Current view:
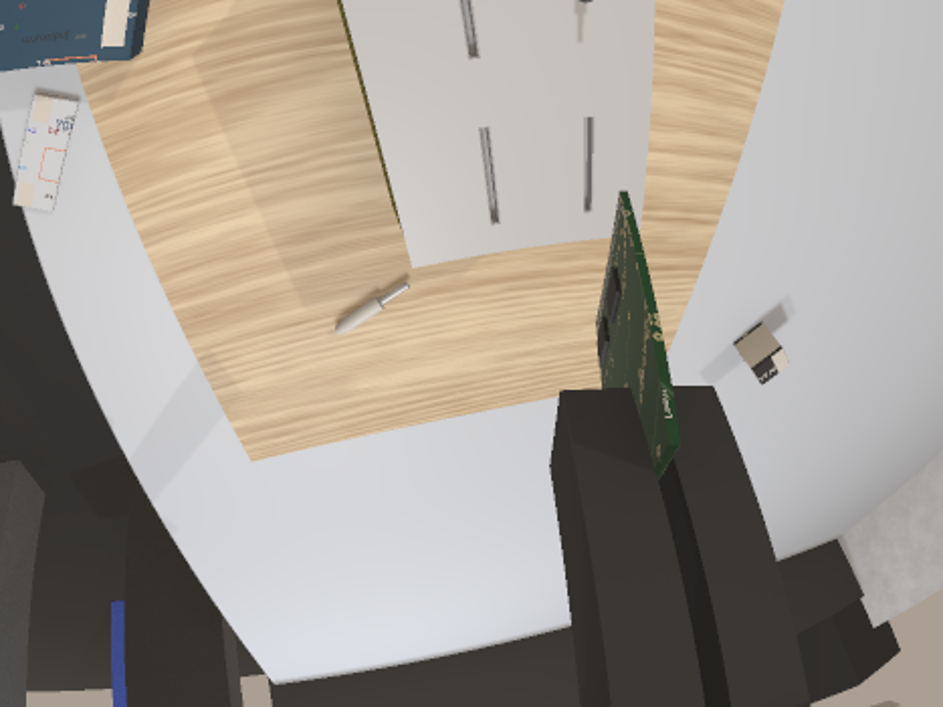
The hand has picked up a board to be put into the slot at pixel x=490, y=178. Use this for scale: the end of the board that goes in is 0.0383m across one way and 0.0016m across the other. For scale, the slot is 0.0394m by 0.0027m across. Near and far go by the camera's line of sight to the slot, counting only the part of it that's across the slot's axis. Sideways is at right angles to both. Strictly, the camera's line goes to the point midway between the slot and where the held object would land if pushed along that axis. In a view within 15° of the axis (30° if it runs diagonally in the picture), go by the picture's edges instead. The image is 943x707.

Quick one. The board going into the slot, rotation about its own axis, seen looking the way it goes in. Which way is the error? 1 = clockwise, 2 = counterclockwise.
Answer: 1
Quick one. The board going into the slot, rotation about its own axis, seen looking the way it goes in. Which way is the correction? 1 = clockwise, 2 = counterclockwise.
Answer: 2
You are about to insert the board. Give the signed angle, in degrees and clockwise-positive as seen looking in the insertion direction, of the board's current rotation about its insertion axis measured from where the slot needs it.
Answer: +3.6°
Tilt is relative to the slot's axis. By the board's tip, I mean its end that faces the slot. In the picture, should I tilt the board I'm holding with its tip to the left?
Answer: Yes
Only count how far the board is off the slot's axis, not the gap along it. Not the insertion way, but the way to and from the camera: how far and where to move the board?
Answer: 10.8 mm farther from the camera
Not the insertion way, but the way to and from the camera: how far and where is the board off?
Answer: 10.8 mm too close to the camera
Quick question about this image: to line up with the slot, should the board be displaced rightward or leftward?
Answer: It should be displaced leftward.
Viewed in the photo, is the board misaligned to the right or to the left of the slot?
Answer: Right
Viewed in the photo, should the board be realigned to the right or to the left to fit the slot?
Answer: Left
